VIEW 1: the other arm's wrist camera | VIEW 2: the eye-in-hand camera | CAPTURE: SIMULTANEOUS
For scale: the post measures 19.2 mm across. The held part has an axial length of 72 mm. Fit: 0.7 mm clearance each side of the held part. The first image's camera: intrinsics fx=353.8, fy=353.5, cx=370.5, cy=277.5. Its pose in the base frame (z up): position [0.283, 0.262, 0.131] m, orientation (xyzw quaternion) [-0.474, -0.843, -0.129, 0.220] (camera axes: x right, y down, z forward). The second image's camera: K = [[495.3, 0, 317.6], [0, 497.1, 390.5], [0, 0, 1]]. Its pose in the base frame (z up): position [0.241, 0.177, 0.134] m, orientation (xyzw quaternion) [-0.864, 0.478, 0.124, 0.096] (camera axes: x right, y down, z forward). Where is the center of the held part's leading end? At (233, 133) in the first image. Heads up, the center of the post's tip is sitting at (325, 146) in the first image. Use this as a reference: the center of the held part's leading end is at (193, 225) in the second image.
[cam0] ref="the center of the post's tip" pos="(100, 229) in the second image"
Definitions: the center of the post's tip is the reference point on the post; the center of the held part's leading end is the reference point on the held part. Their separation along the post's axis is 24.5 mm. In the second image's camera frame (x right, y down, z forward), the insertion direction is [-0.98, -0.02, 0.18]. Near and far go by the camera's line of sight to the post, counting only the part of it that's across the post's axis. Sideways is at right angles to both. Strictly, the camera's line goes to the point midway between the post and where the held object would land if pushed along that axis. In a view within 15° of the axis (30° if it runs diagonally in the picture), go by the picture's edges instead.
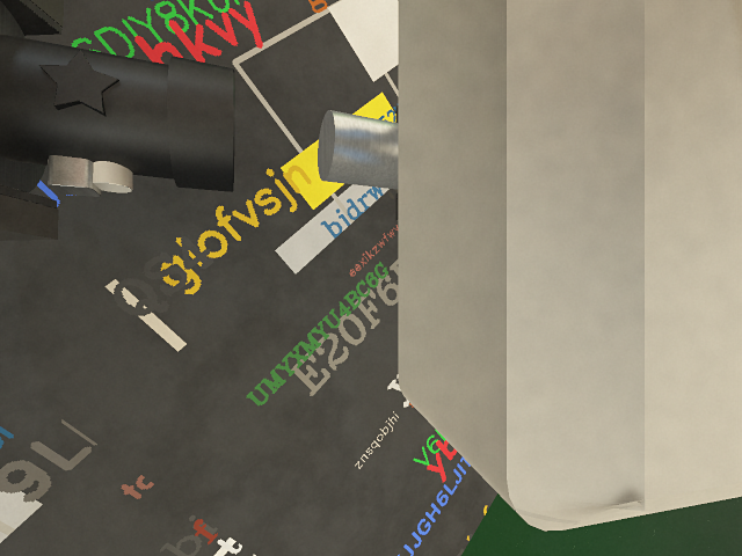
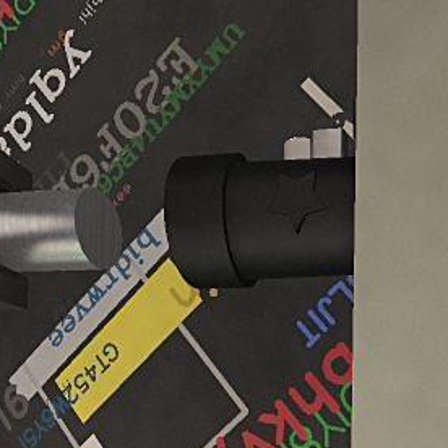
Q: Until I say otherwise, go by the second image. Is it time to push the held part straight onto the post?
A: Yes. It's lined up and straight, so guide it straight on.
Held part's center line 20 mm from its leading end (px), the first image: (144, 120)
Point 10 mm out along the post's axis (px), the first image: (290, 141)
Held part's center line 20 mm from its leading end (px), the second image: (273, 221)
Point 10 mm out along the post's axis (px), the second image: (137, 228)
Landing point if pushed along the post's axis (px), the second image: (101, 229)
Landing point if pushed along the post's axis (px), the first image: (325, 147)
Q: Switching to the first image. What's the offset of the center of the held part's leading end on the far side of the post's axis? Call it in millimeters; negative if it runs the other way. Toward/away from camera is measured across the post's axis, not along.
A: 0
